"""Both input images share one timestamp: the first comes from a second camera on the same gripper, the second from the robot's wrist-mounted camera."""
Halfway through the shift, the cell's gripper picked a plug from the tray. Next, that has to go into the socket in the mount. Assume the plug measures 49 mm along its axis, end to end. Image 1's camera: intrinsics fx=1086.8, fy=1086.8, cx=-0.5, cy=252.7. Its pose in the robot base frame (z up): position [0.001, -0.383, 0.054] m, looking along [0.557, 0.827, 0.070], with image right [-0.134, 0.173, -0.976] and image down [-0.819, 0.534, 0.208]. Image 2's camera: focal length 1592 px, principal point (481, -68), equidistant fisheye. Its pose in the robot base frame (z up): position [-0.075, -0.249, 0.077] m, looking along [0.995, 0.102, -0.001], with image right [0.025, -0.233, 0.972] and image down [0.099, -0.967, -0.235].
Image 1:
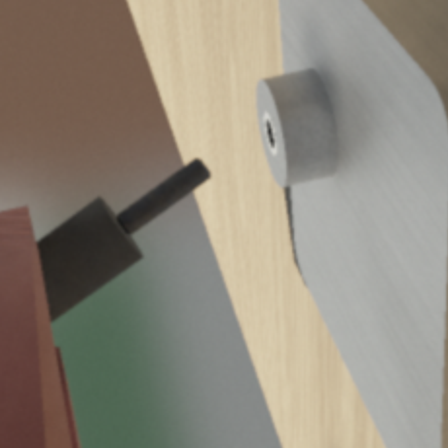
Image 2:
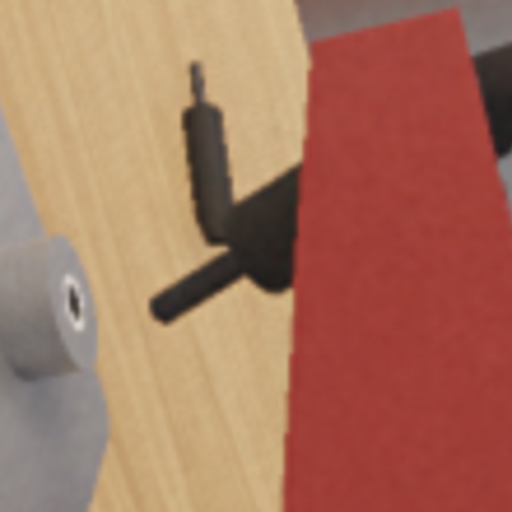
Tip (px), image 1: (206, 165)
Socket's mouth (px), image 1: (270, 133)
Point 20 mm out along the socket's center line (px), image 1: (128, 164)
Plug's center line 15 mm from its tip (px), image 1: (115, 231)
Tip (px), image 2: (156, 313)
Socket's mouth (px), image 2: (73, 302)
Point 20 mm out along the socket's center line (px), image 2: (247, 265)
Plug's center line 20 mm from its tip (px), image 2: (301, 222)
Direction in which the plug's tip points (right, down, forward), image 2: [-0.80, 0.55, 0.24]
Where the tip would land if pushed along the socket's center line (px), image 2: (66, 331)
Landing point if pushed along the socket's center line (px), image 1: (281, 149)
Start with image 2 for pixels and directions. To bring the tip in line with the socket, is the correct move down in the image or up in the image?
Up
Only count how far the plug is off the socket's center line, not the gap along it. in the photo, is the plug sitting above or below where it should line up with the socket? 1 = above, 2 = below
2
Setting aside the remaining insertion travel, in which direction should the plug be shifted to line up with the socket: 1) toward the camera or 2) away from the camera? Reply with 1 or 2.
2
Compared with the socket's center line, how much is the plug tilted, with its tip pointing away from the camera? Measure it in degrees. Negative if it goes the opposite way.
18
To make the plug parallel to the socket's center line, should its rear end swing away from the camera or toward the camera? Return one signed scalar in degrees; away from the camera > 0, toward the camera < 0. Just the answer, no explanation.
18
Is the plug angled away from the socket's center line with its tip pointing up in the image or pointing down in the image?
Down
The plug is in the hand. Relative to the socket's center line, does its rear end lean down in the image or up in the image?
Up
